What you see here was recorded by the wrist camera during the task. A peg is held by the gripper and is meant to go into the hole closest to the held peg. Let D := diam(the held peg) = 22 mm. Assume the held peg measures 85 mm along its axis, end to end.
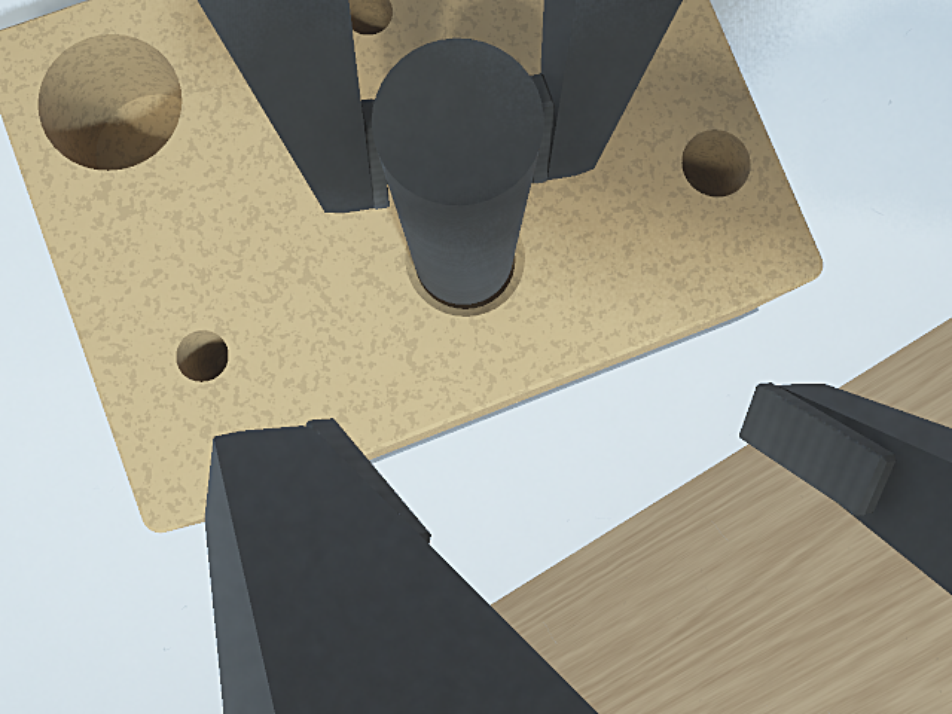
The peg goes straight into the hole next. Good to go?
Yes. It's lined up and straight, so guide it straight in.
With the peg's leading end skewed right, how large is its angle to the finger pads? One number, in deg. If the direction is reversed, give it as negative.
6
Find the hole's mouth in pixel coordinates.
(465, 257)
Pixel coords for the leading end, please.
(463, 255)
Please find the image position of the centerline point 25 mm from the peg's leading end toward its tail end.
(462, 229)
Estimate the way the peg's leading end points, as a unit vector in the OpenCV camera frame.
[-0.01, 0.09, 1.00]
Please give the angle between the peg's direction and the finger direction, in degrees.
27 degrees
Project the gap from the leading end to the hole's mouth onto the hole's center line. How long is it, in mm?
Can't tell exactly when looking along the axis: roughly 0 to 19 mm. A side view would help.
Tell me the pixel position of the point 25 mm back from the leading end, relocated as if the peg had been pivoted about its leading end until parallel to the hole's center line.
(466, 226)
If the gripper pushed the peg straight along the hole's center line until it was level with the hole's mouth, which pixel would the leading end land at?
(463, 255)
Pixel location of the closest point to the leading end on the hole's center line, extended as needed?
(465, 256)
